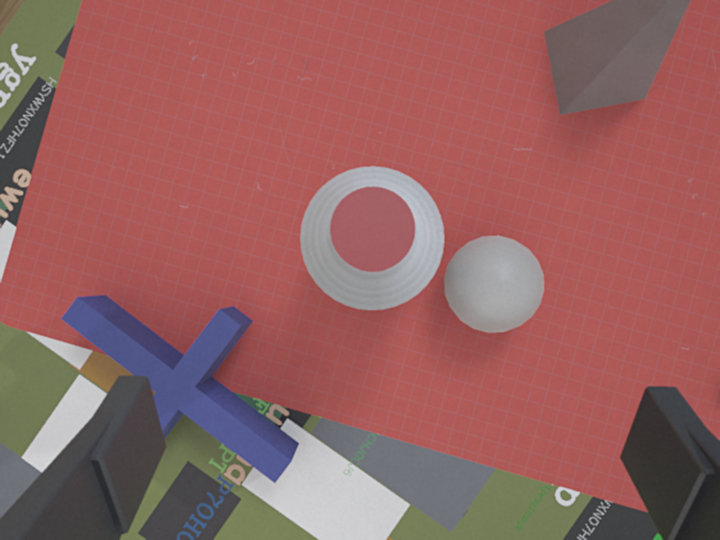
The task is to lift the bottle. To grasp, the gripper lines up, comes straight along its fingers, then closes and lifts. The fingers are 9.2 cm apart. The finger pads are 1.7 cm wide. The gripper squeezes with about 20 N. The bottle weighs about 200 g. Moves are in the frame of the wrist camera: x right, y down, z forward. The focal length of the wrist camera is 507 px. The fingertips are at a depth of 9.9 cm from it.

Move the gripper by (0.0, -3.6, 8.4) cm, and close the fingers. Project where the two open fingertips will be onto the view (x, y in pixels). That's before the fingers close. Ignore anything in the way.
(251, 249) and (507, 253)

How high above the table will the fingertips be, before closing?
11.4 cm

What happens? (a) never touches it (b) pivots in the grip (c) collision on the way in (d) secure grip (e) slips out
d

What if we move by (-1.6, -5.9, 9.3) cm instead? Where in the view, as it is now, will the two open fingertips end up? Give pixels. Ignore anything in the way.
(212, 188) and (455, 192)

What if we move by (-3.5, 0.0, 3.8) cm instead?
(85, 373) and (425, 380)
